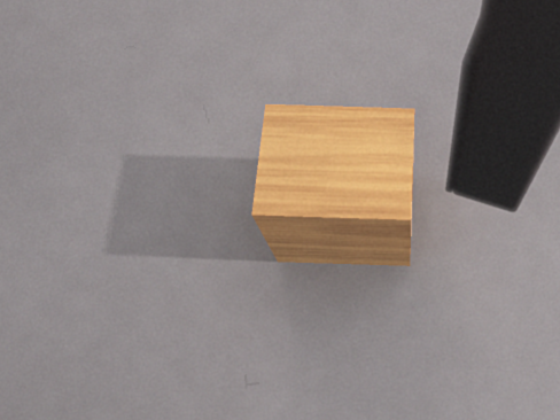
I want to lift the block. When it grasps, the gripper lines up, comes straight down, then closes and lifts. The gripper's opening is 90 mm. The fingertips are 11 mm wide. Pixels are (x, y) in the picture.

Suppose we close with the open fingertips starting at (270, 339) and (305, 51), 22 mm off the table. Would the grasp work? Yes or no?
Yes
